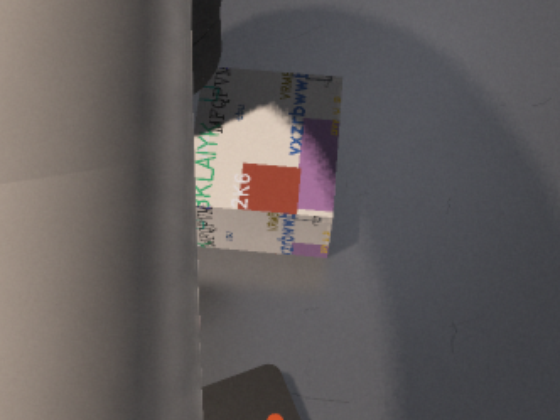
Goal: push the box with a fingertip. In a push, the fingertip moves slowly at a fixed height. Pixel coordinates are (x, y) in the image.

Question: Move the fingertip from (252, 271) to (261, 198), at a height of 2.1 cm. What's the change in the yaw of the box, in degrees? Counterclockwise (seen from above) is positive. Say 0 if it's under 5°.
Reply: 0
